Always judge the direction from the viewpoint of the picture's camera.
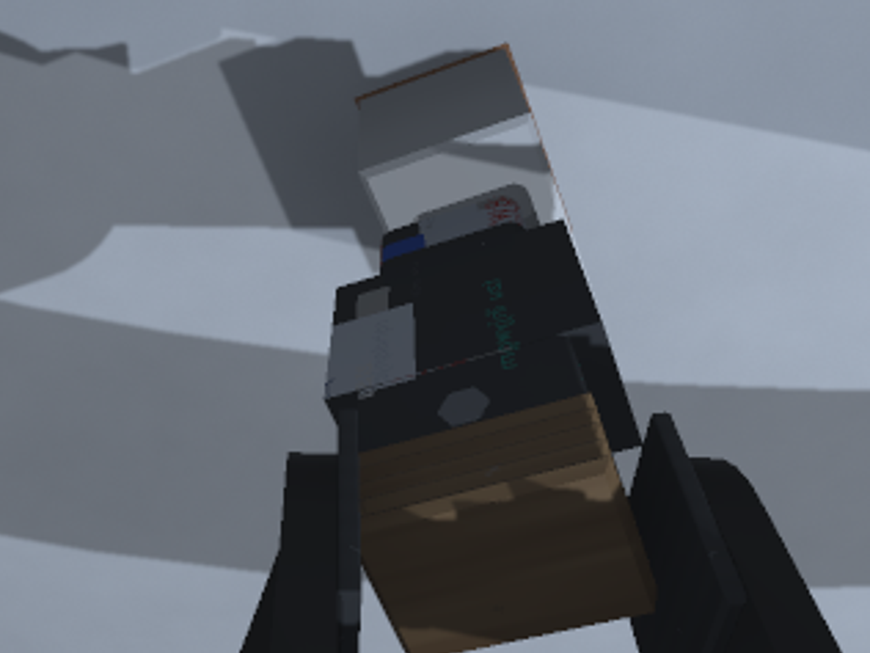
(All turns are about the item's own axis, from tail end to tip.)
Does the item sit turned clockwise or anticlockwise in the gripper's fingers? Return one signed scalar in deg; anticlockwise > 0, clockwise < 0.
22.4
